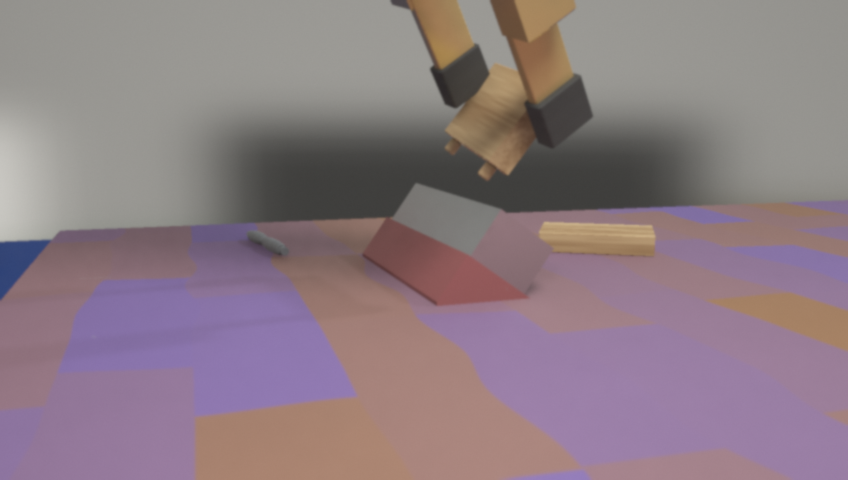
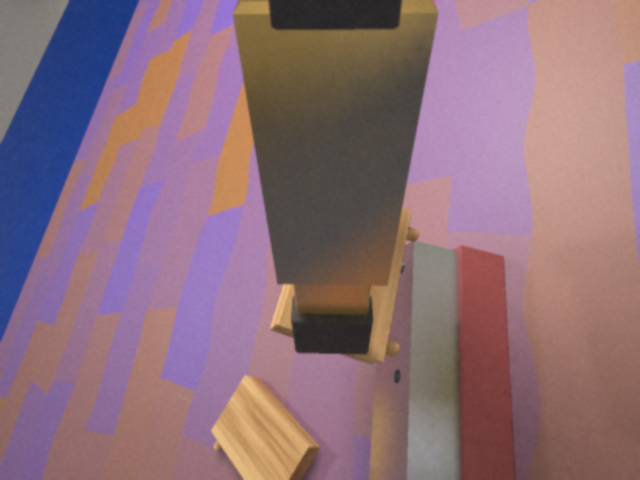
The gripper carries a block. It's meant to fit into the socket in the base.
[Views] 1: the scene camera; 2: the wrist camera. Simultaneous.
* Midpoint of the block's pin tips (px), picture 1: [464, 164]
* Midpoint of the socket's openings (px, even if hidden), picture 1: [486, 211]
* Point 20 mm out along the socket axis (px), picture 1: [510, 174]
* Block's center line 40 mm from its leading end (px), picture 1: [520, 88]
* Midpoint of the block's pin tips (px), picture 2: [407, 290]
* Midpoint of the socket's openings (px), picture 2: [399, 319]
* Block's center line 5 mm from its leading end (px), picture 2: [395, 285]
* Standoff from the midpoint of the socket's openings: 10.4 mm
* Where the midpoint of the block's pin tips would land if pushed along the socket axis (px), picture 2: [430, 295]
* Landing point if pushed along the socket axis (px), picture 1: [451, 184]
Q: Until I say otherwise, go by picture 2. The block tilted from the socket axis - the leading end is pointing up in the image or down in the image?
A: Down
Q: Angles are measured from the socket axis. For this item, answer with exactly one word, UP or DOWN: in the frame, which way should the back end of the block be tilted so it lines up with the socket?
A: DOWN
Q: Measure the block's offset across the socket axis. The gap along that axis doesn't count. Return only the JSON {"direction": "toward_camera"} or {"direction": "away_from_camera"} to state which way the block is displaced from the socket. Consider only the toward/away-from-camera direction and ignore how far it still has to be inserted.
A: {"direction": "toward_camera"}
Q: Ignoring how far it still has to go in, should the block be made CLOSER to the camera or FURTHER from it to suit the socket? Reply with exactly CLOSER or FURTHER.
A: FURTHER
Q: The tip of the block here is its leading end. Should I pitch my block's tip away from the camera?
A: Yes.
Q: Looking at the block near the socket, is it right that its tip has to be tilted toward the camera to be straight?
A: No
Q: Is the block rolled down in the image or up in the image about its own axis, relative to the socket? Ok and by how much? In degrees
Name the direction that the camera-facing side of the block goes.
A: Up, 2 degrees
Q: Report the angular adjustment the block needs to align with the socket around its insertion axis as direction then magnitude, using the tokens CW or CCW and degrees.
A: CW 2
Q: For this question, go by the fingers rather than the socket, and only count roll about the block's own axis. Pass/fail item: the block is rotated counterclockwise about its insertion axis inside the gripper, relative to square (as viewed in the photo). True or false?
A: False
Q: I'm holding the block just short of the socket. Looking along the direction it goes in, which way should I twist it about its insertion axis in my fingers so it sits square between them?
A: Counterclockwise
